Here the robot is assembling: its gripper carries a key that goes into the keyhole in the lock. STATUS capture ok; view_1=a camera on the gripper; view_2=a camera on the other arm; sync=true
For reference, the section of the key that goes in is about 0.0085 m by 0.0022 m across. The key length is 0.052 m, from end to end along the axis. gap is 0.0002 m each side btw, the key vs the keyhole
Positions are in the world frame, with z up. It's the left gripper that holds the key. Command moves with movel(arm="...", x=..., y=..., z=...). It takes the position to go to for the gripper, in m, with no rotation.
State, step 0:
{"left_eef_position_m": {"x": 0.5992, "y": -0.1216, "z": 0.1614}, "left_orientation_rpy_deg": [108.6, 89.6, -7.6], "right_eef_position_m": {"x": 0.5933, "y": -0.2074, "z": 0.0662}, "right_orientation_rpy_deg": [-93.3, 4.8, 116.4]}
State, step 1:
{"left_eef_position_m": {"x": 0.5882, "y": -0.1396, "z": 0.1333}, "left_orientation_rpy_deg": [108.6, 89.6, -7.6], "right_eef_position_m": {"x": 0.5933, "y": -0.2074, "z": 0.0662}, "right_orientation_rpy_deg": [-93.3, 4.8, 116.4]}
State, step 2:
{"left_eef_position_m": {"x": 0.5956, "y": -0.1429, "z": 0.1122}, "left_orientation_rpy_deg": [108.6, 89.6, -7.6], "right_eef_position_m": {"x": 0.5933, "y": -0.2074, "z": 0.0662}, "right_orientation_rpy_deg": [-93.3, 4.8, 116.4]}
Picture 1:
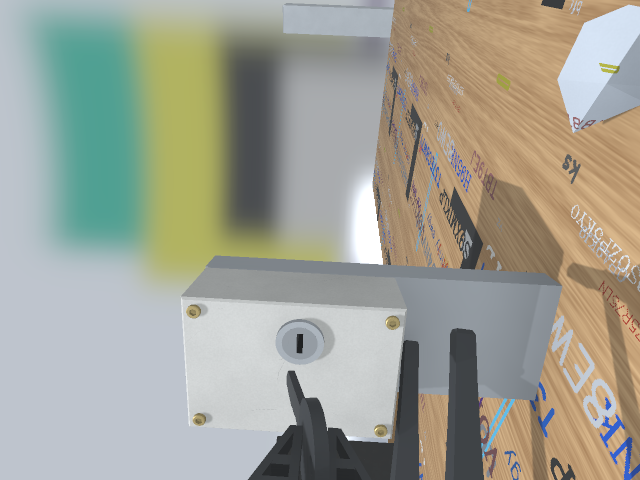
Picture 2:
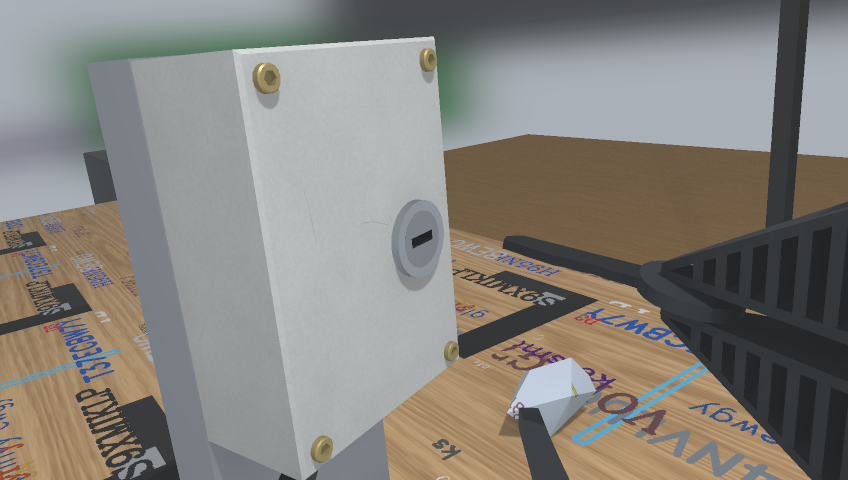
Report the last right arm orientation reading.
[-93.3, 4.8, 116.4]
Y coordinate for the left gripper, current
-0.1429 m
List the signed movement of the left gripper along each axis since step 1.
{"x": 0.0074, "y": -0.0033, "z": -0.0211}
